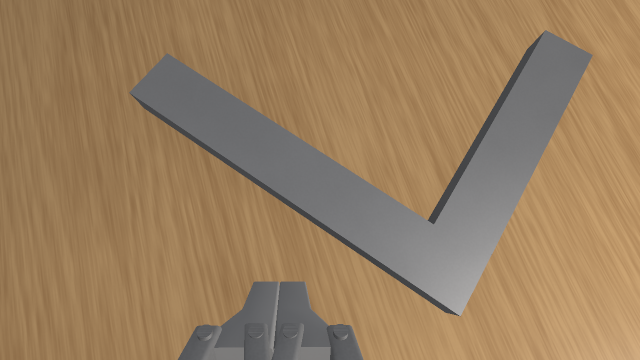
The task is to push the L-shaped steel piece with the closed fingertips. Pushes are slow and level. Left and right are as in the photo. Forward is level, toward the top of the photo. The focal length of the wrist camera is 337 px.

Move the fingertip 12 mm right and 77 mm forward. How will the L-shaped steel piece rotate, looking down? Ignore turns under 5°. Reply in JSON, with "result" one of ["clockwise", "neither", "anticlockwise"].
{"result": "clockwise"}

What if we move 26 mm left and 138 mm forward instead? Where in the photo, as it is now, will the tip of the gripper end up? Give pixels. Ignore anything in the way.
(236, 1)

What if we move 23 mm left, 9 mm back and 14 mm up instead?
(204, 335)

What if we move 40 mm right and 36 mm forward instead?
(382, 207)

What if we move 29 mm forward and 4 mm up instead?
(282, 223)
